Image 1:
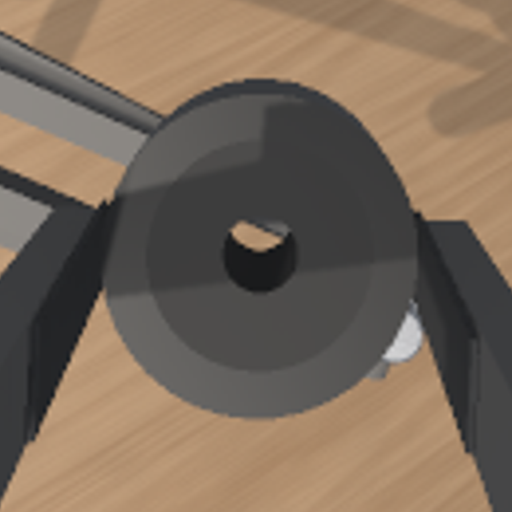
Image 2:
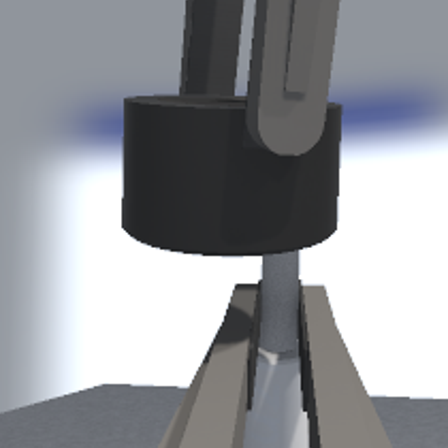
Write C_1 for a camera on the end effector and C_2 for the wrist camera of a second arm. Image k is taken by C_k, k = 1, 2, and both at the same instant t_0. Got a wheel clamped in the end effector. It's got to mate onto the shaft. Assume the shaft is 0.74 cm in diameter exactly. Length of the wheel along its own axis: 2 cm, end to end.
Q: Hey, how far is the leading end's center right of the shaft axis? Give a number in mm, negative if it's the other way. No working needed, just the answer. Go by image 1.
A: -17.5
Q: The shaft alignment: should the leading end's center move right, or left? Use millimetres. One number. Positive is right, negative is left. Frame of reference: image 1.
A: +17.5
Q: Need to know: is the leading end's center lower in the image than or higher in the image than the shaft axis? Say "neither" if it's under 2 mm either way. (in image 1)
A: Higher
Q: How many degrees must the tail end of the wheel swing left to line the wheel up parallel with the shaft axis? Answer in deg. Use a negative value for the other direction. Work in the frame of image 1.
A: +1
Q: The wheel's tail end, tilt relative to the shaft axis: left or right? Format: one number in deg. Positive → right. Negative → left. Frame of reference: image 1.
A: +1
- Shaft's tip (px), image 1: (396, 335)
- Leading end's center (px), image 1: (260, 216)
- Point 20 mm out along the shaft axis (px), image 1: (415, 386)
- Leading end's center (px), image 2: (231, 226)
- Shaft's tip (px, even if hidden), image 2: (281, 237)
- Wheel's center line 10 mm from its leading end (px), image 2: (233, 163)
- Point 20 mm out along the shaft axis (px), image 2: (283, 136)
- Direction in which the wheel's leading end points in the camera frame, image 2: [-0.04, 1.00, 0.06]
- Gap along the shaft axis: 8.4 mm
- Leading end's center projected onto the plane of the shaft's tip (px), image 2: (230, 277)
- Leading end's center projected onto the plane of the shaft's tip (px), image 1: (260, 204)
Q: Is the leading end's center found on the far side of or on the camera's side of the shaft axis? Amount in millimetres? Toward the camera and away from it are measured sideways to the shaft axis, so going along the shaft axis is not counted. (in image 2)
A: 22.5 mm to the camera's side
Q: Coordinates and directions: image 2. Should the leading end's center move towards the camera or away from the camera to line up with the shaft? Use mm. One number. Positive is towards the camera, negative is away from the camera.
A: -22.5
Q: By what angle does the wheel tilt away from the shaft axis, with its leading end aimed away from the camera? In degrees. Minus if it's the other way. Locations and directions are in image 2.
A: -1
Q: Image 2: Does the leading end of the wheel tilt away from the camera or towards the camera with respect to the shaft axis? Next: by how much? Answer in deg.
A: 1° towards
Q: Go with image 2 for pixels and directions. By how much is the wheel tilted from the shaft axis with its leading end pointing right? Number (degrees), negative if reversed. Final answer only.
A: -1
